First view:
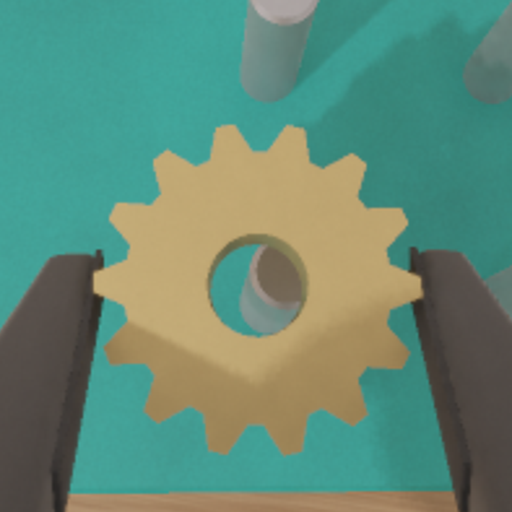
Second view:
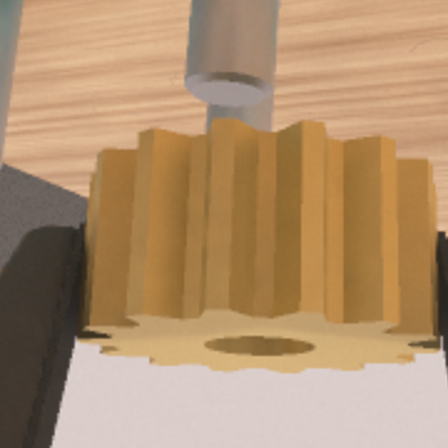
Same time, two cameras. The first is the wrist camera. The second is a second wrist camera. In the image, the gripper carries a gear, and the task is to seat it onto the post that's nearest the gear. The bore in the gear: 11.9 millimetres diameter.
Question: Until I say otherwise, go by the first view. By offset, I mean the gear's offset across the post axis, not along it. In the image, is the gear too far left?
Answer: Yes
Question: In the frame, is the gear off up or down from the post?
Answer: down
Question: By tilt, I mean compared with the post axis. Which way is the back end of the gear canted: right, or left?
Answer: It's canted left.
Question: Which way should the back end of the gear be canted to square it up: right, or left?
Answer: It should be canted right.
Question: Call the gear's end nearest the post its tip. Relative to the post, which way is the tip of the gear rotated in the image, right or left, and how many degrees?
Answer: Right, 2 degrees
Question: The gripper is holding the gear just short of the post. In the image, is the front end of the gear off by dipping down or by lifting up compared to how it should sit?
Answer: up
